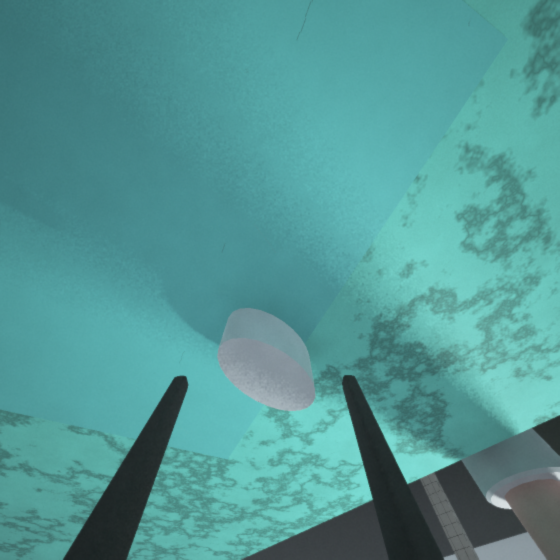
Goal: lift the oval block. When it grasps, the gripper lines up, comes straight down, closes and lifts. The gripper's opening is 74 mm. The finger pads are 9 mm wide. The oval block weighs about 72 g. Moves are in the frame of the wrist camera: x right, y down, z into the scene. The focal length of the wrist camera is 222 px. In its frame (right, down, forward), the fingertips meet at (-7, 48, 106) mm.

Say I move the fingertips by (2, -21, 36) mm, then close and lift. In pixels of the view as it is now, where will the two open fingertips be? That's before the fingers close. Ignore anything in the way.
(213, 321) and (329, 321)

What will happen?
It slips out as the fingers close.

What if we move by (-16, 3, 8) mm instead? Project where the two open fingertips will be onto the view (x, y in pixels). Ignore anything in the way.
(162, 380) and (306, 379)

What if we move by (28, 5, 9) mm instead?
(248, 382) and (391, 381)

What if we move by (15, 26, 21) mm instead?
(229, 408) and (358, 407)

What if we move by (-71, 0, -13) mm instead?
(3, 395) and (183, 394)

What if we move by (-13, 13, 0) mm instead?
(160, 408) and (315, 406)

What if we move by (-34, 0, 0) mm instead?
(116, 380) and (272, 379)
